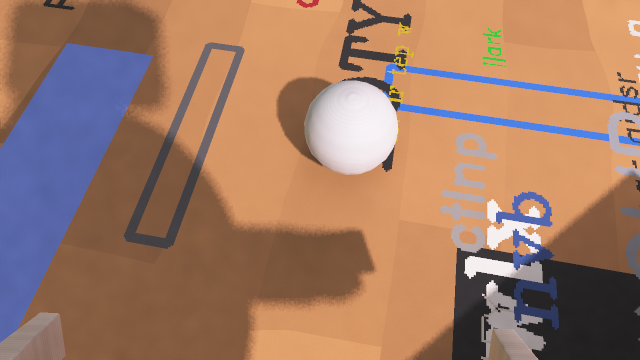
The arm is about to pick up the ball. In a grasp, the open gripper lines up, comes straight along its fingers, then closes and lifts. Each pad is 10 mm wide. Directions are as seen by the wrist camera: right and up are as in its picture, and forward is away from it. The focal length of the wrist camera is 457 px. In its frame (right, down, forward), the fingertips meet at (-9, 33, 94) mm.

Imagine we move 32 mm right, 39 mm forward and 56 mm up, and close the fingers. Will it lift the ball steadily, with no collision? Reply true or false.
false
